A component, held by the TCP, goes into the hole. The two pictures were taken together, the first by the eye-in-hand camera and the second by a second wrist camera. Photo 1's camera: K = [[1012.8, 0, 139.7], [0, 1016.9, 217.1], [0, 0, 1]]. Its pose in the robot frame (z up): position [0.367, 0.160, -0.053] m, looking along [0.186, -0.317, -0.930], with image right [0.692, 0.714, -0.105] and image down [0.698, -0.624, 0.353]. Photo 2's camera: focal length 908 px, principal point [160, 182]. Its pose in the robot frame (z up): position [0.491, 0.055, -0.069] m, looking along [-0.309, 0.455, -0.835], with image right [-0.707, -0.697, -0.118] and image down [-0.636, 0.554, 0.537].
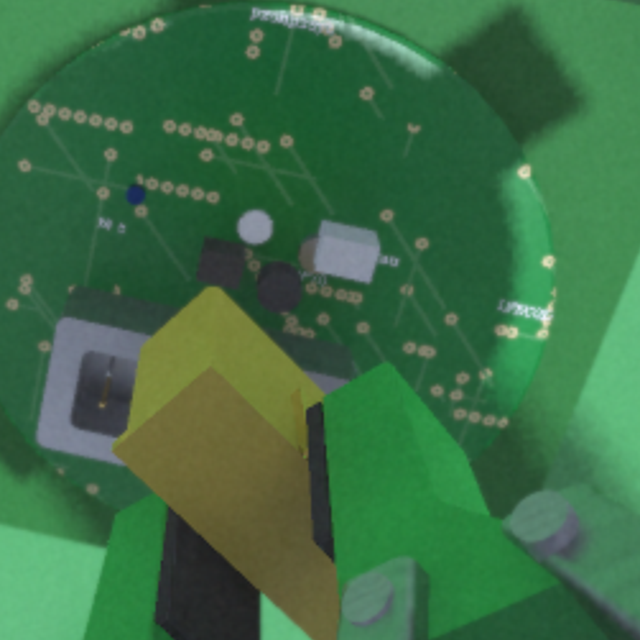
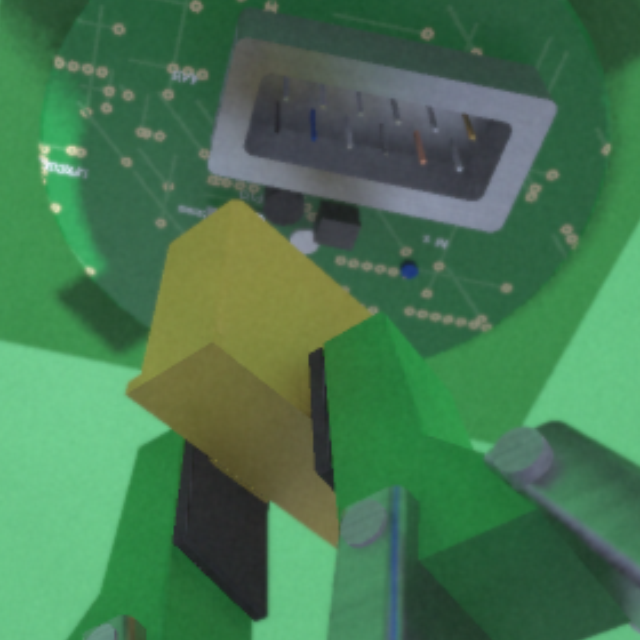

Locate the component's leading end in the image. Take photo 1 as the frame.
[273, 413]

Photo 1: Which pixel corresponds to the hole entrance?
[193, 415]

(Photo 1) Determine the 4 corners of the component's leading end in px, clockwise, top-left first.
[135, 350], [213, 281], [407, 474], [328, 536]

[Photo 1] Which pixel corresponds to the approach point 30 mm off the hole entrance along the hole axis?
[180, 532]

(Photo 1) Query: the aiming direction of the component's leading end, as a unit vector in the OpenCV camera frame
[0.07, -0.28, 0.96]

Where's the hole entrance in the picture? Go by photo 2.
[374, 139]

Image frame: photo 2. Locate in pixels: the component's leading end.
[293, 299]

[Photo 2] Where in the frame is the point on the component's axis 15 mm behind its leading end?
[289, 377]

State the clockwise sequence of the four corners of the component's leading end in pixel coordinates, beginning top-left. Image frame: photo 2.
[165, 245], [237, 194], [417, 351], [342, 390]

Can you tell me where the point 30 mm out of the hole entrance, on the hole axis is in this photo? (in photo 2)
[392, 253]

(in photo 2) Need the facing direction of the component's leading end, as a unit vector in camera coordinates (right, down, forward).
[0.15, -0.60, 0.79]

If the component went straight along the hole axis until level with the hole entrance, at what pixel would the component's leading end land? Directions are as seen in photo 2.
[292, 213]

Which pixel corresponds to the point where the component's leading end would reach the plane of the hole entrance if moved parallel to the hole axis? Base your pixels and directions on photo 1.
[270, 337]

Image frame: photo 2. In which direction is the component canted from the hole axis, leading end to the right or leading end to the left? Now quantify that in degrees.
3° right

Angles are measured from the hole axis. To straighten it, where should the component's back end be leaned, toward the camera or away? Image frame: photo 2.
It should be leaned toward the camera.

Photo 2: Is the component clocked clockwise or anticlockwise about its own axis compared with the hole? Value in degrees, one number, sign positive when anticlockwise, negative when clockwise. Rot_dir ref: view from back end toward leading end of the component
-34

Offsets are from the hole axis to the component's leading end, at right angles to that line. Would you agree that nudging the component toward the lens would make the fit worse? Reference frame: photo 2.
No

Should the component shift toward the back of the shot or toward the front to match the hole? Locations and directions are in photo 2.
Toward the front

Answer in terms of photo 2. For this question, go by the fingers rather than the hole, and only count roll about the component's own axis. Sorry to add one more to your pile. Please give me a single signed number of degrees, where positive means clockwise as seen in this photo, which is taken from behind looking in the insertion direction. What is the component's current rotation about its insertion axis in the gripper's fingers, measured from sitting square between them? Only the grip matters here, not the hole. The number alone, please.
-6

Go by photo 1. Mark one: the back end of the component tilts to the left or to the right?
right

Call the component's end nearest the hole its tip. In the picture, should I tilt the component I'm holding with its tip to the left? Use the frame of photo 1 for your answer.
No

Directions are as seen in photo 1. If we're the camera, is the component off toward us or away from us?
toward us

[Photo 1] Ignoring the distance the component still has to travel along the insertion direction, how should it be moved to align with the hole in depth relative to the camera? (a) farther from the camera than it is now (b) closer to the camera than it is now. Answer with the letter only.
a
